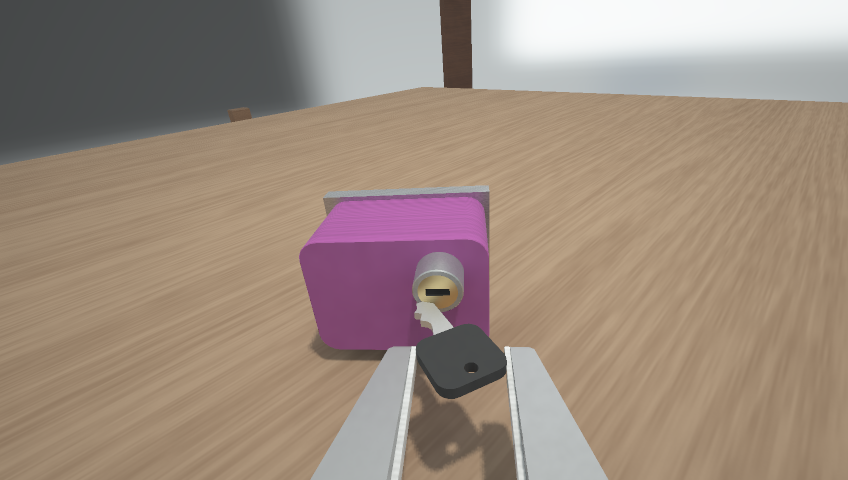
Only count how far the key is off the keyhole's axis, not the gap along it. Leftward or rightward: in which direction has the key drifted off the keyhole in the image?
Leftward
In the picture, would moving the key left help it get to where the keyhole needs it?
No
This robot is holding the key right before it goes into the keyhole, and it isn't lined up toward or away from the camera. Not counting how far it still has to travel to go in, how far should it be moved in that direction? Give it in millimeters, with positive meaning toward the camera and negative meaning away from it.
+6 mm
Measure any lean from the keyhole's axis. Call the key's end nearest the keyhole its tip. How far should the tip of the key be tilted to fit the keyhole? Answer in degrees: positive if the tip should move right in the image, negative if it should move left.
+29°
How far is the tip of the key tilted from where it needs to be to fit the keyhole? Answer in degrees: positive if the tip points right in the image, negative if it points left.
-29°
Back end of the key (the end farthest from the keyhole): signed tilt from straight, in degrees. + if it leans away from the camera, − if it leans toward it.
-8°
